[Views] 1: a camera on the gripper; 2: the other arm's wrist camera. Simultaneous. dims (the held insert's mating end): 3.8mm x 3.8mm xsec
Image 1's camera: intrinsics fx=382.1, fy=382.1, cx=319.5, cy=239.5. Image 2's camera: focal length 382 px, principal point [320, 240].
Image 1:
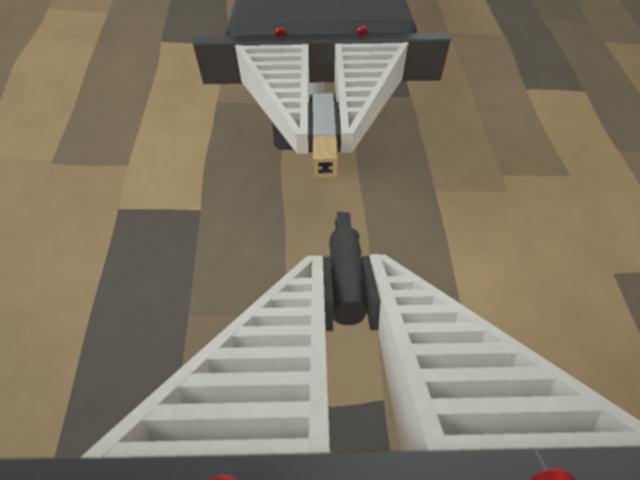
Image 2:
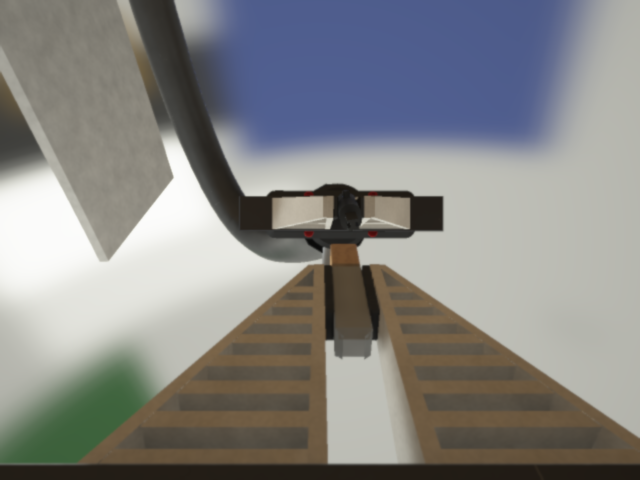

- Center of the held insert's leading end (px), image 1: [342, 216]
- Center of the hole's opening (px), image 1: [325, 168]
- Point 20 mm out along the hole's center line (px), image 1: [327, 215]
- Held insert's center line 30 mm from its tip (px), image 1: [349, 301]
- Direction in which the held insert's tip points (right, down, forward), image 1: [-0.01, -0.69, 0.72]
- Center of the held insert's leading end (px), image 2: [353, 224]
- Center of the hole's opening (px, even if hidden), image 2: [343, 255]
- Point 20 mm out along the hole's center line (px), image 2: [339, 227]
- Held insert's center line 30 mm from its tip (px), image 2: [346, 205]
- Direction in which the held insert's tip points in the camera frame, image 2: [0.00, 0.30, -0.95]
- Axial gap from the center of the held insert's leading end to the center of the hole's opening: 20 mm
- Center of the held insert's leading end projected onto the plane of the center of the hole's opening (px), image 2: [358, 252]
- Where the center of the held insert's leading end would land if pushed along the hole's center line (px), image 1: [339, 170]
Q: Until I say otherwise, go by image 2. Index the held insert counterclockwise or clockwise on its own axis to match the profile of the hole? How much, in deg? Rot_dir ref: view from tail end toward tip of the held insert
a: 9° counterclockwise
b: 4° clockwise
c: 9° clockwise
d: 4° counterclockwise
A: a
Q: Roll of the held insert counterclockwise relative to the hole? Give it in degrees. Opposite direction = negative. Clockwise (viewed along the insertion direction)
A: -9
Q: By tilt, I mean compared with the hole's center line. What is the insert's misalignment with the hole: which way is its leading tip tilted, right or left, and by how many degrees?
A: Right, 2 degrees
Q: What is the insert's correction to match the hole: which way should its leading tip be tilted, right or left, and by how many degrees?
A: Left, 2 degrees
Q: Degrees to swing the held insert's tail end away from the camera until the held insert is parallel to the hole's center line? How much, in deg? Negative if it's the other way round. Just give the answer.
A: -8
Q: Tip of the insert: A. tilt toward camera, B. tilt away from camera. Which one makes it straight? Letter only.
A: B
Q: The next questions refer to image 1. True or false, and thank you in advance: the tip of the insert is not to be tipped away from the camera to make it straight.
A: True
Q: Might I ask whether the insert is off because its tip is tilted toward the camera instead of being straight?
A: No
